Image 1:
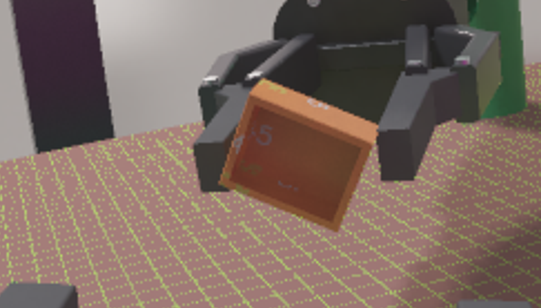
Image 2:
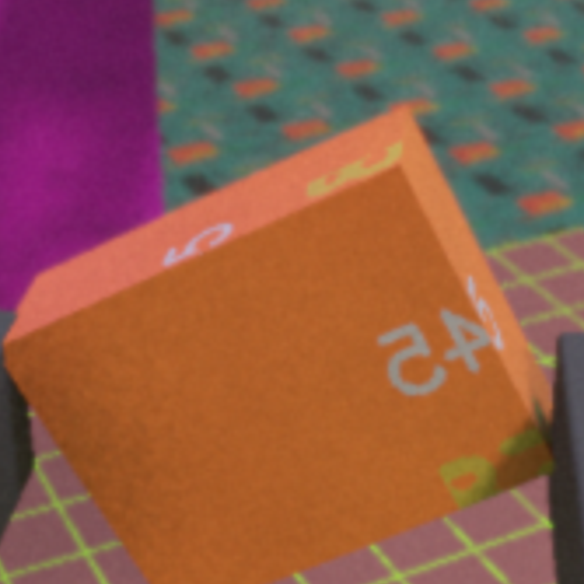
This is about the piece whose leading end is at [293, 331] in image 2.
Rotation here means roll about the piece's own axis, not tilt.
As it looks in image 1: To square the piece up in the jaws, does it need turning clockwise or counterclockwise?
Counterclockwise
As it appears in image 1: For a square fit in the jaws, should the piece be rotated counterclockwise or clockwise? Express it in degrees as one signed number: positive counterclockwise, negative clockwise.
27
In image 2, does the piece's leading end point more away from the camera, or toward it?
Away
